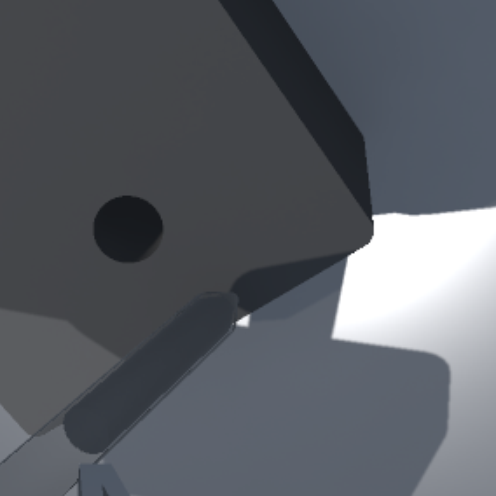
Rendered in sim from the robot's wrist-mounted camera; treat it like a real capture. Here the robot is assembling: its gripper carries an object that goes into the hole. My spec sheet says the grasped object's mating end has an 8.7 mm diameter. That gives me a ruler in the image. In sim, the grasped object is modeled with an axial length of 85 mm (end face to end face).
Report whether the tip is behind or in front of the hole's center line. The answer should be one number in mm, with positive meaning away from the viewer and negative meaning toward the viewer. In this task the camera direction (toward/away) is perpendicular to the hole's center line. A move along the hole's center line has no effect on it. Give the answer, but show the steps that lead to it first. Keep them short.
Tip at [232, 298], hole at [127, 230]
Gap along the axis ≈ 0.5 mm
Pushed straight in, it lands at [232, 296]
Its miss has a component of 39.5 px away from the viewer
Scale that way ≈ 5.54 px/mm
Offset = 39.5 / 5.54 = 7.1 mm
Answer: 7.1
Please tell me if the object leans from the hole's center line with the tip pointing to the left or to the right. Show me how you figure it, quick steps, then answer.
Tip at [232, 298]
50 mm back along its center line: [74, 440]
If it were straight, that would be at [201, 468]
The difference has a component of 128.9 px to the left
At about 7.64 px/mm, that's 128.9 / 7.64 = 16.9 mm
Its back end leans asin(16.9 / 50) = 20° that way, so its tip points to the right
Answer: Right
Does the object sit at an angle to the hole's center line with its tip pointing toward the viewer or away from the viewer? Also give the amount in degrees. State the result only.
4° toward
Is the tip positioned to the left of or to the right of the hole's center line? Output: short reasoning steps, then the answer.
Tip at [232, 298], hole at [127, 230]
Gap along the axis ≈ 0.5 mm
Pushed straight in, it lands at [232, 296]
Its miss has a component of 119.4 px to the right
Scale that way ≈ 5.94 px/mm
Offset = 119.4 / 5.94 = 20.1 mm
Answer: Right
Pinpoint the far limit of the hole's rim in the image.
[119, 262]
